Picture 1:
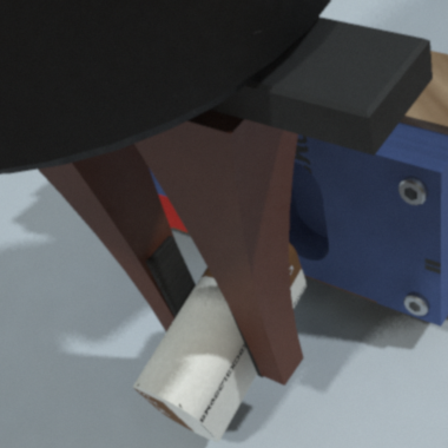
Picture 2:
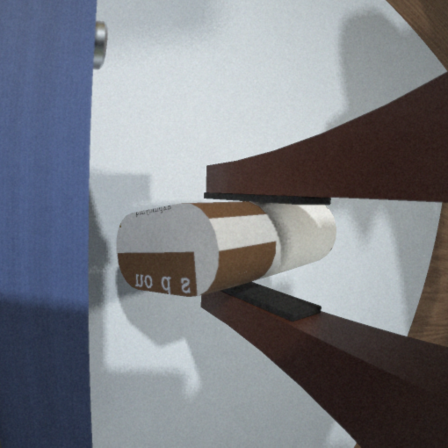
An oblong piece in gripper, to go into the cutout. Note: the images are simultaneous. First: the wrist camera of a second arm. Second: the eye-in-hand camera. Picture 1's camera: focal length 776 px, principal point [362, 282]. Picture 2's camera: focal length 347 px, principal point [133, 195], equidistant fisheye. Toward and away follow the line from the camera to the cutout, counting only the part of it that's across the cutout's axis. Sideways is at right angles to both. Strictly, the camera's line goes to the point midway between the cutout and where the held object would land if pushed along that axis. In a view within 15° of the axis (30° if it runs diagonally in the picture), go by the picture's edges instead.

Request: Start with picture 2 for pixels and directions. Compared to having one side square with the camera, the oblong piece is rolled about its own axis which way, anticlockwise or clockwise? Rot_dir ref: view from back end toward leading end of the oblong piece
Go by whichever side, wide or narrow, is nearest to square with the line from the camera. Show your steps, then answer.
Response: Across its leading end, its midline runs from [153, 208] to [160, 293]
Square to the camera, that would run from [152, 208] to [162, 293]
So it's rolled about 3° anticlockwise
Answer: Anticlockwise

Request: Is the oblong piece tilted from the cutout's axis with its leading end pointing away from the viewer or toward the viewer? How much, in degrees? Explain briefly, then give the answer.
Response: Leading end at [157, 251]
30 mm back along its center line: [265, 236]
If it were straight, that would be at [296, 243]
The difference has a component of 25.4 px away from the viewer
At about 2.87 px/mm, that's 25.4 / 2.87 = 8.9 mm
Its back end leans asin(8.9 / 30) = 17° that way, so its leading end points toward the viewer
Answer: 17° toward

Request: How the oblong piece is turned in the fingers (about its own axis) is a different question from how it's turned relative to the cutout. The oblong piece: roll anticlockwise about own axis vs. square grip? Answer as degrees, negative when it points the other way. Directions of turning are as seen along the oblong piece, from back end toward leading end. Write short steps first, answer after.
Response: Across its leading end, its midline runs from [153, 208] to [160, 293]
Square in the fingers, that would run from [158, 208] to [156, 291]
So it's rolled about 10° clockwise
Answer: -10

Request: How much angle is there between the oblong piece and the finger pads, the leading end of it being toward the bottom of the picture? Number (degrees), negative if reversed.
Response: 1

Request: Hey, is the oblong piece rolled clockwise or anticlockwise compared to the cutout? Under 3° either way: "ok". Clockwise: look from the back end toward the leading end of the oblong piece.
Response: Clockwise

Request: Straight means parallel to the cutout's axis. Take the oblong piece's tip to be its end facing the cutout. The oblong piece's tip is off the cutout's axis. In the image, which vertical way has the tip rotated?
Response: Down

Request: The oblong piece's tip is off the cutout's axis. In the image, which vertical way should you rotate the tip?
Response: Up
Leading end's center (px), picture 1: [271, 256]
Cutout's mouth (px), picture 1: [297, 211]
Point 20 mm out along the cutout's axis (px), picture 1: [244, 268]
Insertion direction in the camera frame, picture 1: [0.50, -0.64, 0.59]
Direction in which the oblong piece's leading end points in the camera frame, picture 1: [0.44, -0.83, 0.35]
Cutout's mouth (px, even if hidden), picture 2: [71, 270]
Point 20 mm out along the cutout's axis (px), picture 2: [189, 266]
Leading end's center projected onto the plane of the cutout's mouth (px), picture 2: [71, 252]
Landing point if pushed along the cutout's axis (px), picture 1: [308, 216]

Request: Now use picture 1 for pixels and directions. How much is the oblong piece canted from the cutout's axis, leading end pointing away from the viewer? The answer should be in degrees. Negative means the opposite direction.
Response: -14

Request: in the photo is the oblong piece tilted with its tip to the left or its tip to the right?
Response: left

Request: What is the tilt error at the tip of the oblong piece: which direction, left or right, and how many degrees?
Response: Left, 11°
